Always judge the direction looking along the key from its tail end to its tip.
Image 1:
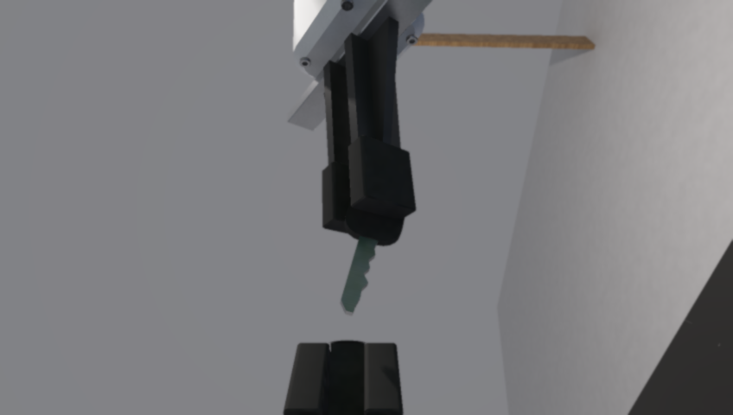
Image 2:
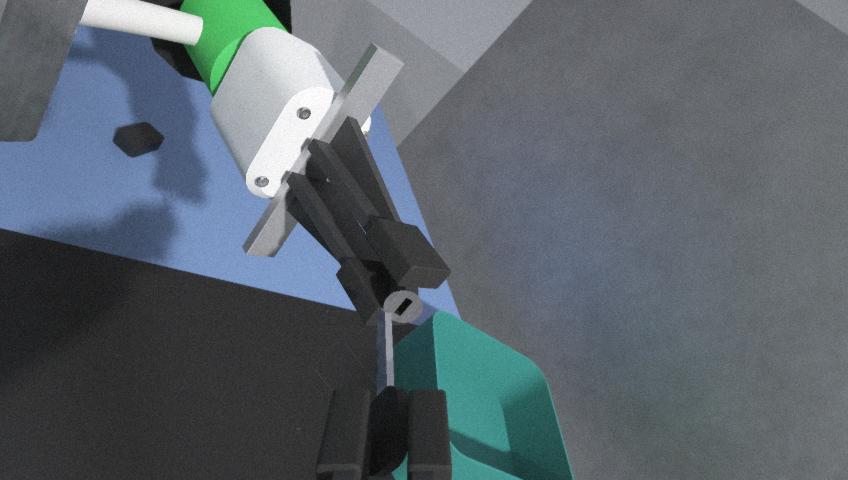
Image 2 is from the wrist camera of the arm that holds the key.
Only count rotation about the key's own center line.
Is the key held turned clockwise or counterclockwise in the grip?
Clockwise
